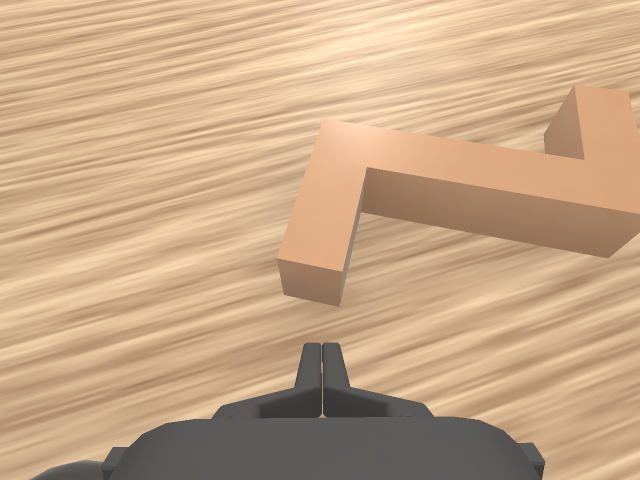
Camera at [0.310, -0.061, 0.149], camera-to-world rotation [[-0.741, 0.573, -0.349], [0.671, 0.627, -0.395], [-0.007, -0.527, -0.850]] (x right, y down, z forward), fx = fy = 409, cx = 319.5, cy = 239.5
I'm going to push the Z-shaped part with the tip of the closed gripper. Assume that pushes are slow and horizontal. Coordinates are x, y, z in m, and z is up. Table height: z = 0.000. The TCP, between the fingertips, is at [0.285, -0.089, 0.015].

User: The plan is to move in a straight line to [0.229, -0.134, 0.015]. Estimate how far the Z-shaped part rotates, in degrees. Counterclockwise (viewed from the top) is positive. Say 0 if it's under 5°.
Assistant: -24
